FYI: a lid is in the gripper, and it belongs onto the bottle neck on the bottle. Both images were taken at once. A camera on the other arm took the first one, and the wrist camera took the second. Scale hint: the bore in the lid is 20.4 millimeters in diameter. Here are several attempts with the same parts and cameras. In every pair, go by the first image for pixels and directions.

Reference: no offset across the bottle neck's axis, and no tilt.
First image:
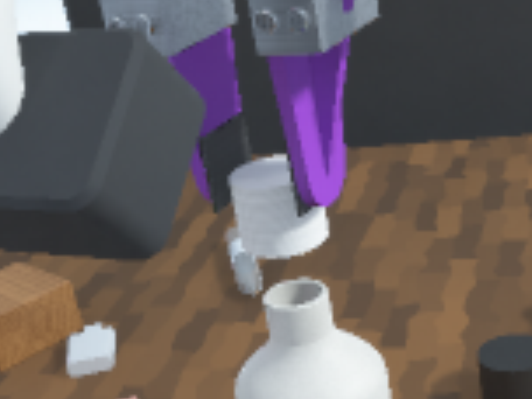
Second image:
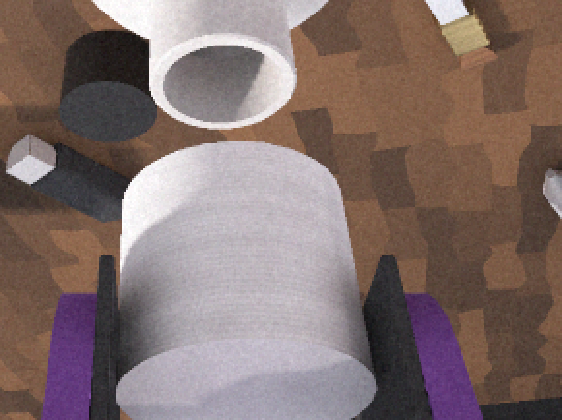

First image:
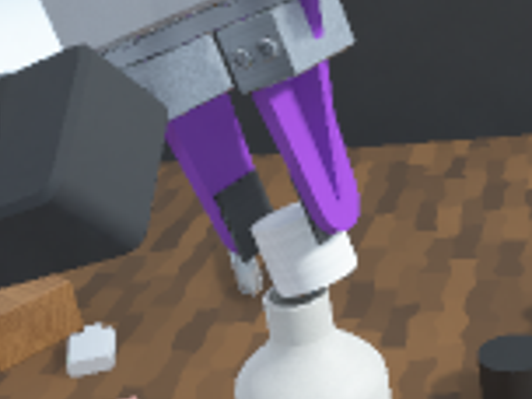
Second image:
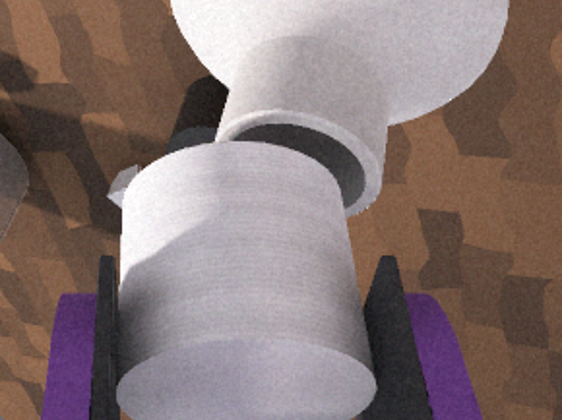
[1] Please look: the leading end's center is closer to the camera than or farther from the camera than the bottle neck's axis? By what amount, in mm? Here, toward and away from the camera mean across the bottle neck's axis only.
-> farther, 0.2 mm
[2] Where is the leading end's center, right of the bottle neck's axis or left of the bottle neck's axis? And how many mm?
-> right, 7.4 mm
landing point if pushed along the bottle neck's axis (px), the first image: (320, 288)

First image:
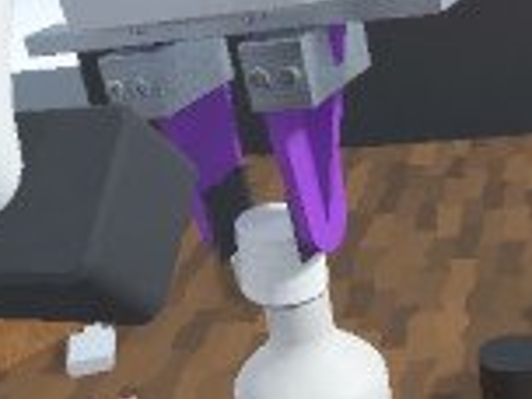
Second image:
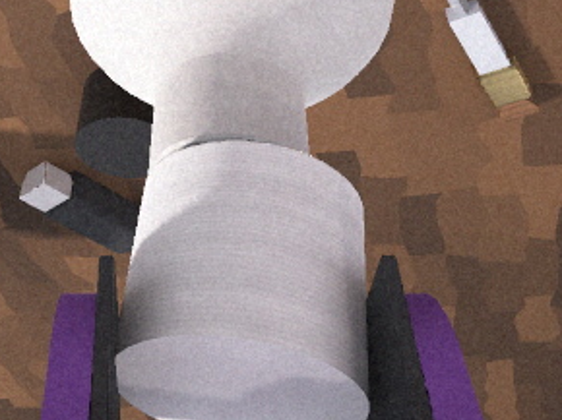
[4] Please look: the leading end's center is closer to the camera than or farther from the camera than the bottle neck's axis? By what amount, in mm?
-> farther, 0.8 mm
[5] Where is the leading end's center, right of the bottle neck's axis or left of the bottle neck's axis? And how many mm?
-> left, 2.5 mm
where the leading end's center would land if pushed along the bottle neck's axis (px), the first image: (286, 293)

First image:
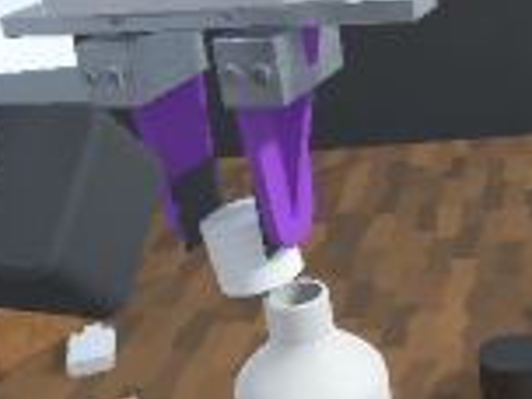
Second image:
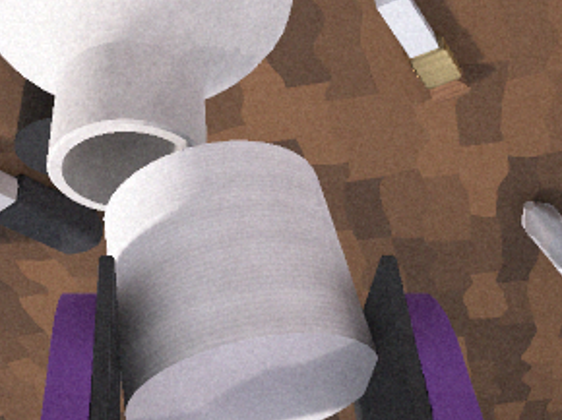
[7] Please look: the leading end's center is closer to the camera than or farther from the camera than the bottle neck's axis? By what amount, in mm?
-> farther, 5.1 mm
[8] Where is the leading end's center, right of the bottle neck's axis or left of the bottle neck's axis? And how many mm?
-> left, 8.3 mm
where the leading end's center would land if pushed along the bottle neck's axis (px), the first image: (265, 291)
